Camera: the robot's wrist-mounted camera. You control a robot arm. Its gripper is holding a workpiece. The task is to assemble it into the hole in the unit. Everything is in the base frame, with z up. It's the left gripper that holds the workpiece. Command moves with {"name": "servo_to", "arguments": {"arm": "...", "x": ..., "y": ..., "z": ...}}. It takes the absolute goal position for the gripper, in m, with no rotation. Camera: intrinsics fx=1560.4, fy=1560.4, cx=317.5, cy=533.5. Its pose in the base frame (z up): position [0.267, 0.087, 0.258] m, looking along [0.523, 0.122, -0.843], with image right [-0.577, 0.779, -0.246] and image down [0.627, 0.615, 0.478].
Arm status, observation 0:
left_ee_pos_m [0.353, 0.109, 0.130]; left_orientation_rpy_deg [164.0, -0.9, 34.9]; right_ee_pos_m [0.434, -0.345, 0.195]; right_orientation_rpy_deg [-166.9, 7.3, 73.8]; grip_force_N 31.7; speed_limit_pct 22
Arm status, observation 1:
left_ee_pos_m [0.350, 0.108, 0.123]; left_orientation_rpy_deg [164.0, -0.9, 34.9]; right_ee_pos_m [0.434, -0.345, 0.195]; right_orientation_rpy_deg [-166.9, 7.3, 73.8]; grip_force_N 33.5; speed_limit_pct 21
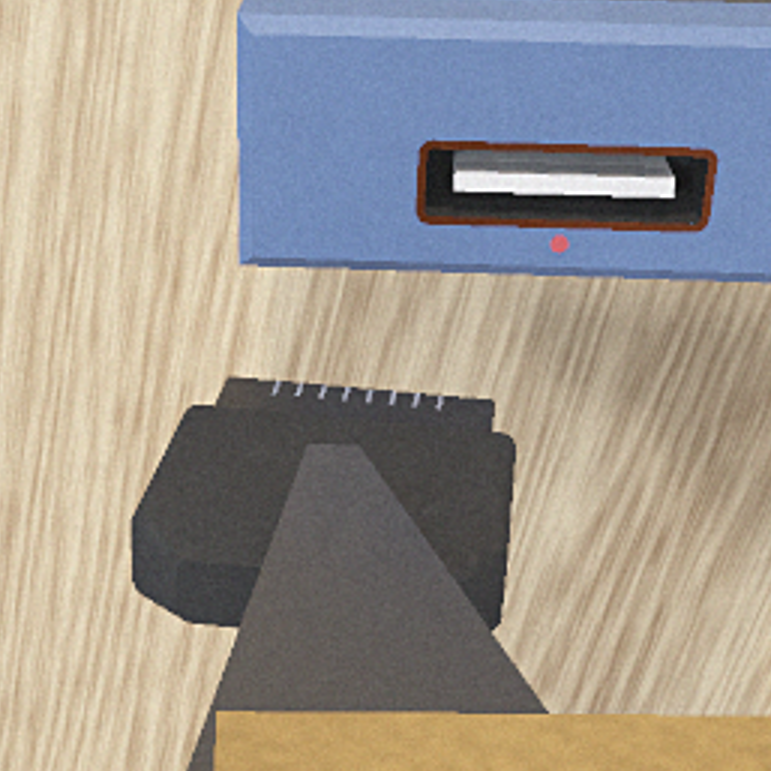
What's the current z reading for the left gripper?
0.123
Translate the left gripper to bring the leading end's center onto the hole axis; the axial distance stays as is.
{"name": "servo_to", "arguments": {"arm": "left", "x": 0.317, "y": 0.112, "z": 0.119}}
